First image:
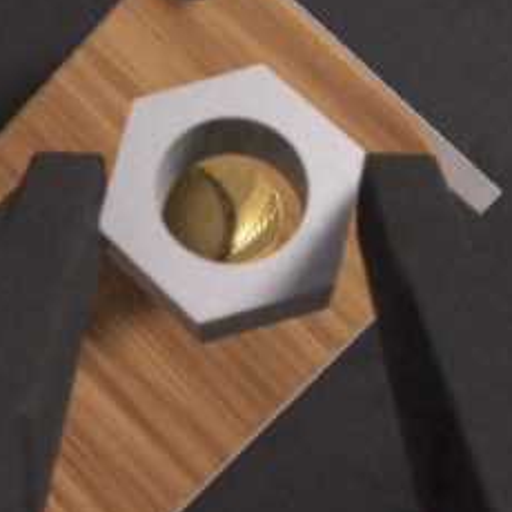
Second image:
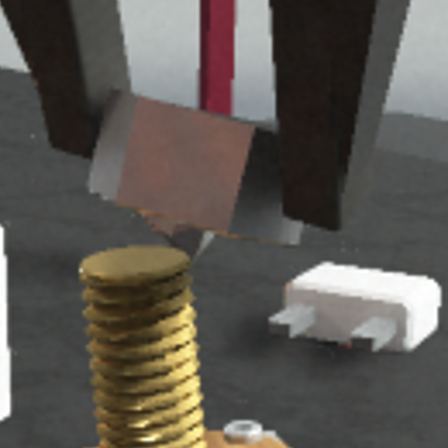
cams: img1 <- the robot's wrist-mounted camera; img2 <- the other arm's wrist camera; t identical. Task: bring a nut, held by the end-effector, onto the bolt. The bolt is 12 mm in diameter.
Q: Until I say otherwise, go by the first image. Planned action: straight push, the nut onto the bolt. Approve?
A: Not yet. Tilt the nut's rear end 11 deg left and 17 deg down in the image, pivoting on its leading end. Shift the nut 7.1 mm left. Then guide it straight on.
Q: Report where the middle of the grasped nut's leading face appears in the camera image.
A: (231, 222)
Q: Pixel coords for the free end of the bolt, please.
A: (166, 223)
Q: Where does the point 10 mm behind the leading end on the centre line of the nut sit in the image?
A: (231, 189)
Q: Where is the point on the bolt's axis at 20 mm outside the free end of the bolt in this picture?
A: (102, 231)
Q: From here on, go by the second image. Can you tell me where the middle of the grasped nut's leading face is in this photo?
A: (191, 218)
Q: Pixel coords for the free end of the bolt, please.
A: (134, 259)
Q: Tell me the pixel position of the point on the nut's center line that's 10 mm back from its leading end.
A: (215, 118)
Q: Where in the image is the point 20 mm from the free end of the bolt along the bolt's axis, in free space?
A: (115, 59)
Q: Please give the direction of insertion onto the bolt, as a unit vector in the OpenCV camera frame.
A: [0.05, 0.91, 0.42]
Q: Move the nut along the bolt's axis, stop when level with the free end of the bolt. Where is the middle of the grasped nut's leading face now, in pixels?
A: (194, 264)
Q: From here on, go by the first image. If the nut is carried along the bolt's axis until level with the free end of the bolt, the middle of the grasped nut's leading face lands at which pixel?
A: (241, 220)
